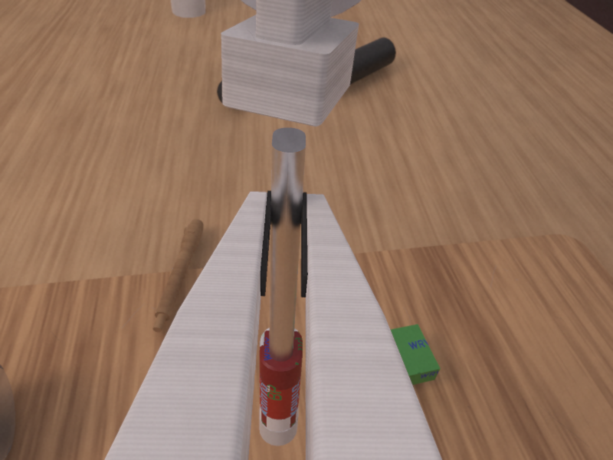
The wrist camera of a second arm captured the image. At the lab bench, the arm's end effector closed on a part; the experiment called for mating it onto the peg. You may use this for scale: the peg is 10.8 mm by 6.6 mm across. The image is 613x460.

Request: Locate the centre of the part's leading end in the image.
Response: (290, 94)
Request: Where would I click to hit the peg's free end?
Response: (289, 139)
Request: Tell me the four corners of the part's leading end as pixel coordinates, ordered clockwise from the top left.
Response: (219, 106), (267, 68), (350, 85), (319, 128)
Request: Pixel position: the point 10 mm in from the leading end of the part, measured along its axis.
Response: (294, 34)
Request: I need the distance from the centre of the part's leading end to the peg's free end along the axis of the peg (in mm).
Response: 11 mm
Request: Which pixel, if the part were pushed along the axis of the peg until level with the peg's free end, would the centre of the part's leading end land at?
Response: (288, 151)
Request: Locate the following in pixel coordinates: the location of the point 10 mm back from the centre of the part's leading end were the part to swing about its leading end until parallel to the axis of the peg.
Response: (292, 34)
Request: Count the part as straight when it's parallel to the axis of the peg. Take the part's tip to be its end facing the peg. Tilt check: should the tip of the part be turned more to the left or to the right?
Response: right
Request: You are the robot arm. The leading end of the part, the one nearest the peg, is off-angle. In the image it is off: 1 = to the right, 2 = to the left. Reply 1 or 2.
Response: 2
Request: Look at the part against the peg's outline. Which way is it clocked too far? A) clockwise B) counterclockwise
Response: A
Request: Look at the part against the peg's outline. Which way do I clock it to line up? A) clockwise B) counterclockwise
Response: B
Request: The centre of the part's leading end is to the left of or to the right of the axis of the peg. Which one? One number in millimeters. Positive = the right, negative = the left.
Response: 0
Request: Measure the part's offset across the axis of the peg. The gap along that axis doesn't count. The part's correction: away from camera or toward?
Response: Away from the camera.
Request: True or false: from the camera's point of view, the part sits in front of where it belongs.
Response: True
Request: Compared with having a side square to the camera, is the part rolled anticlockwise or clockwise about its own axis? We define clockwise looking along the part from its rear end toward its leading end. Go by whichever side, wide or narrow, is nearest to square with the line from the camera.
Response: Clockwise
